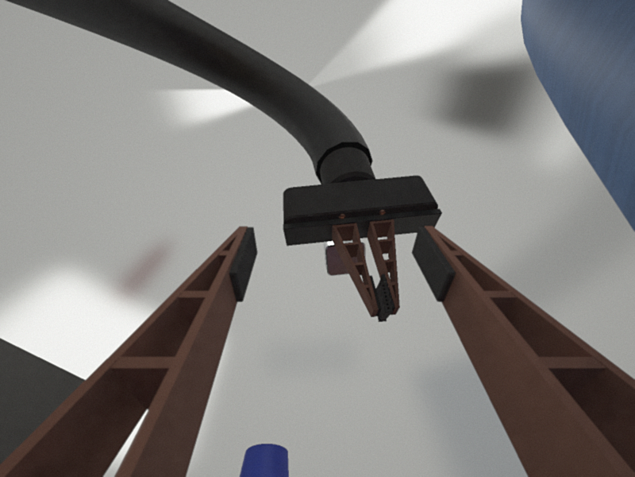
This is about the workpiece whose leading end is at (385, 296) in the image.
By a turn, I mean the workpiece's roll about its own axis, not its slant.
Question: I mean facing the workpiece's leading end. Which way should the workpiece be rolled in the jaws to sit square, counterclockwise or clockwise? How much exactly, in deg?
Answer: Counterclockwise, 2 degrees
